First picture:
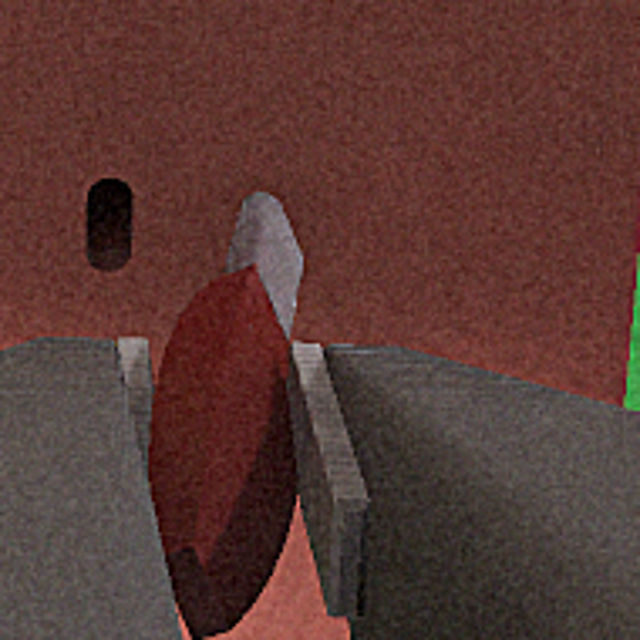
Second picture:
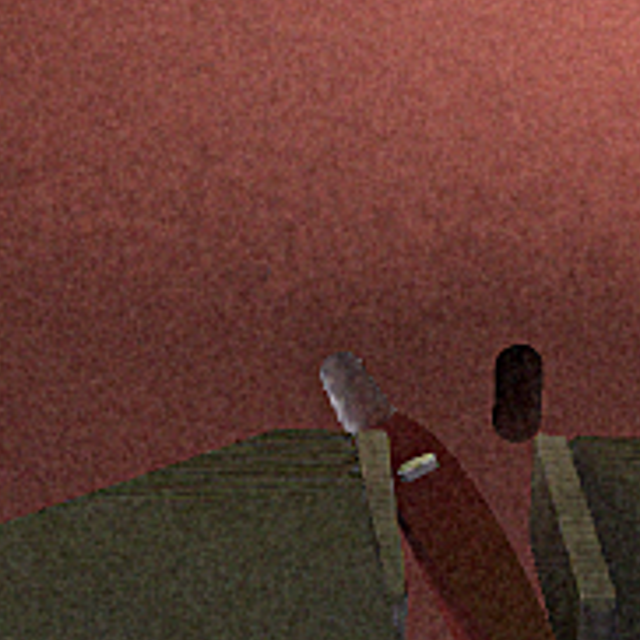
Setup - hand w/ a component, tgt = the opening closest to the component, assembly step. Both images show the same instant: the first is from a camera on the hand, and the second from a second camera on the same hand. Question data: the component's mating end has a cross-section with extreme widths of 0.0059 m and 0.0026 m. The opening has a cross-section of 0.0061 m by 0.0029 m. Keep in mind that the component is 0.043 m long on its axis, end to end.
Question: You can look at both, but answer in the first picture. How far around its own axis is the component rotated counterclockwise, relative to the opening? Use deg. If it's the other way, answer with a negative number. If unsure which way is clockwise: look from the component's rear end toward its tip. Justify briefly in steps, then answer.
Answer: Across its tip, its midline runs from (252, 241) to (291, 227)
Matched to the opening, that would run from (250, 232) to (293, 236)
So it's rolled about 25° counterclockwise
Answer: 25
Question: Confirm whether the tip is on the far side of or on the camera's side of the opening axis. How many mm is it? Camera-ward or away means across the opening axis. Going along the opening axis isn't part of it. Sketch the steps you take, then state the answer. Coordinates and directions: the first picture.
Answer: The first picture: tip at (271, 234), opening at (109, 225)
The second picture: tip at (351, 394), opening at (518, 393)
Let g be the gap along the axis, d the offset away from the first picture's camera, and s the offset to the right in the first picture
s ≈ 9.6 mm
In the first picture it looks 1.4 mm out along the axis: 0.34 g + 0.94 d - 0.09 s = 1.4
In the second picture it looks -2.7 mm out along the axis: 0.34 g - 0.93 d - 0.11 s = -2.7
Solving: g = 0.9 mm, d = 2.1 mm
Answer: 2.1 mm to the far side
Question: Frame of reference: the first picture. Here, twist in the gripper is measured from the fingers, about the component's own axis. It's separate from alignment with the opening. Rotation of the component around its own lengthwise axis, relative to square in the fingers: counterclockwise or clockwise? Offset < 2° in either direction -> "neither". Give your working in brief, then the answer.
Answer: Across its tip, its midline runs from (252, 241) to (291, 227)
Square in the fingers, that would run from (250, 232) to (293, 236)
So it's rolled about 25° counterclockwise
Answer: counterclockwise
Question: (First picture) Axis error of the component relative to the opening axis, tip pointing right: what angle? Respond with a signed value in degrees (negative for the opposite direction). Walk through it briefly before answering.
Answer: Tip at (271, 234)
30 mm back along its center line: (223, 454)
If it were straight, that would be at (332, 449)
The difference has a component of 107.6 px left
At about 20.79 px/mm, that's 107.6 / 20.79 = 5.2 mm
Its rear end leans asin(5.2 / 30) = 10° that way, so its tip points right
Answer: 10
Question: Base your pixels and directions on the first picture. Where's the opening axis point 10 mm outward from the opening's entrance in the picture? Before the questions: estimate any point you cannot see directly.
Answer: (114, 284)
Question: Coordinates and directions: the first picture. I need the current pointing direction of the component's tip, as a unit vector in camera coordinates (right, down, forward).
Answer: [0.18, -0.26, 0.95]
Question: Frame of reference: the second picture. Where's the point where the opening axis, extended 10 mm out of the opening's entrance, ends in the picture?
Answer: (536, 453)
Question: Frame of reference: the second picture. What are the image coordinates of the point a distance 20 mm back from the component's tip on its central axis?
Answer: (432, 516)
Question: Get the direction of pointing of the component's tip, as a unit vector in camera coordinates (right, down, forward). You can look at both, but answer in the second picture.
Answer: [-0.16, -0.18, 0.97]
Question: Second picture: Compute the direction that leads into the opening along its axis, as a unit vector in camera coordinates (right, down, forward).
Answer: [0.01, -0.20, 0.98]
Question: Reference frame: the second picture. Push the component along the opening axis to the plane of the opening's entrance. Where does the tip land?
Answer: (351, 389)
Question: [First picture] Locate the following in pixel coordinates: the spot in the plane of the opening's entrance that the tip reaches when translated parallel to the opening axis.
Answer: (270, 229)
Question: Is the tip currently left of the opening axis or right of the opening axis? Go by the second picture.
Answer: left
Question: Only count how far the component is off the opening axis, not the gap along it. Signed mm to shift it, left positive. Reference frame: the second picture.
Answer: -9.6 mm
